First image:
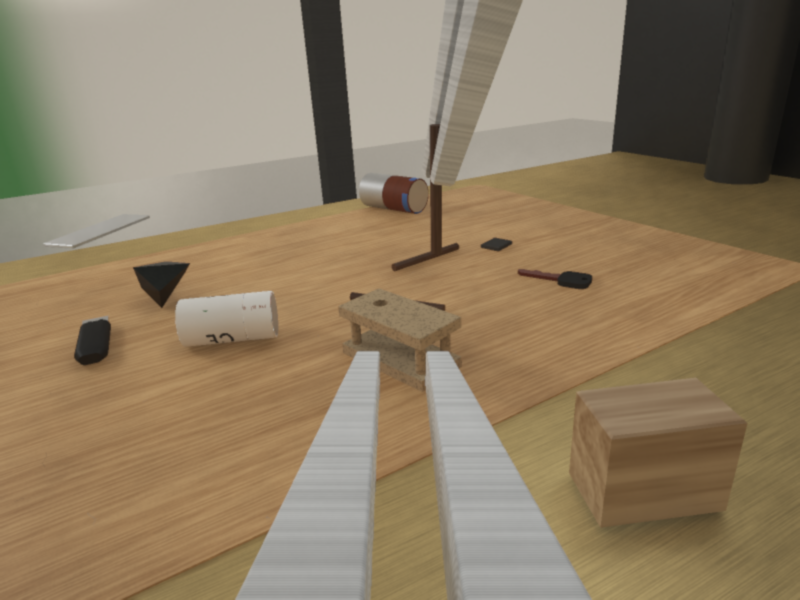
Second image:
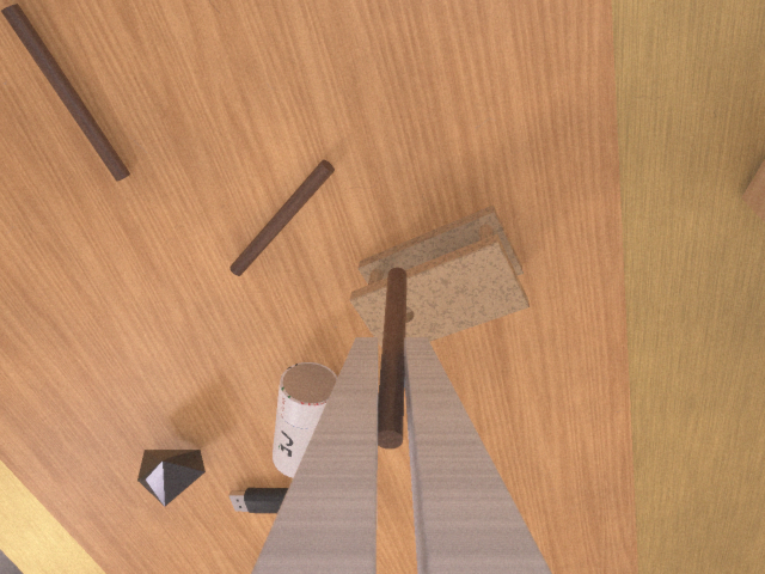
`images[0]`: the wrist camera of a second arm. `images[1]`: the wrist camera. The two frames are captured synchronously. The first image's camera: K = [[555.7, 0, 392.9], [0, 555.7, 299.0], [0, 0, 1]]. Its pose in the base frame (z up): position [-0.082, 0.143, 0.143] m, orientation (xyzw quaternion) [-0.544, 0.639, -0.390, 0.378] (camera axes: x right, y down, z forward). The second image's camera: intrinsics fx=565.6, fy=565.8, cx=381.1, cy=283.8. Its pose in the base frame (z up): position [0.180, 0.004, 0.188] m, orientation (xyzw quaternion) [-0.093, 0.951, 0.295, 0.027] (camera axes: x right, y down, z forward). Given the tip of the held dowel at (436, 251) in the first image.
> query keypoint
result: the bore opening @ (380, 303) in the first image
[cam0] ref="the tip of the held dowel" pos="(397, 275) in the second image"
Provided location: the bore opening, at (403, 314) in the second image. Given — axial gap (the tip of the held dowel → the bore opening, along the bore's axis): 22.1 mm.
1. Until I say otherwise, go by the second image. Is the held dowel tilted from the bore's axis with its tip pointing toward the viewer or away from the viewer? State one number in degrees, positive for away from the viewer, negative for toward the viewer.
1

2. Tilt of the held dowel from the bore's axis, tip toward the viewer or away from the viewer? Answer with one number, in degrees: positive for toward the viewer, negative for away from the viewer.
-1

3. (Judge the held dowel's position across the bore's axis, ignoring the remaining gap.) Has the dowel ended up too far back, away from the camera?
No

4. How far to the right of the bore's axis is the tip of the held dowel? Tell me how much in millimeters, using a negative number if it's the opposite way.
-3

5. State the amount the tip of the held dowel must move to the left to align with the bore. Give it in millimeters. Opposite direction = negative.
-3
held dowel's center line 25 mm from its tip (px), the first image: (436, 203)
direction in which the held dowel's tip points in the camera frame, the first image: [0.04, 0.89, 0.46]
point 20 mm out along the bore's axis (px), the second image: (398, 351)
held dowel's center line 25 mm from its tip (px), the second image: (394, 328)
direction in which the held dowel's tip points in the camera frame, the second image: [0.05, -0.56, 0.83]
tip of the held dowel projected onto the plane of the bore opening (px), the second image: (403, 238)
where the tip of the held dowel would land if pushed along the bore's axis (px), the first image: (437, 292)

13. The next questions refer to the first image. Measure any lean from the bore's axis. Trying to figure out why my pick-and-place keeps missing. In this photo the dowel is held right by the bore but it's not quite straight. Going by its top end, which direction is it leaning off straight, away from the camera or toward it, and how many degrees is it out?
Toward the camera, 3°

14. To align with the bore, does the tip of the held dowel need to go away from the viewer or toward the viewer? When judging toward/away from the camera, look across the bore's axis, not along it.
toward
